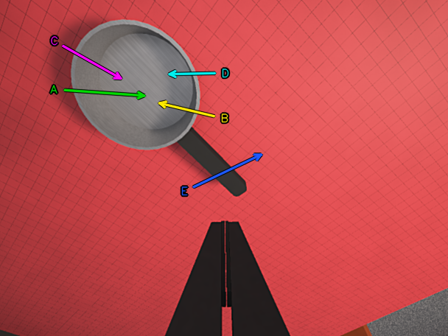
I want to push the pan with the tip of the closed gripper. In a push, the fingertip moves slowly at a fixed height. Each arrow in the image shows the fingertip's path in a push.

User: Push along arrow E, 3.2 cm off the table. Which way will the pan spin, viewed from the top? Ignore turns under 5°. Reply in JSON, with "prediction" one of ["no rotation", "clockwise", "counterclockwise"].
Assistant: {"prediction": "counterclockwise"}
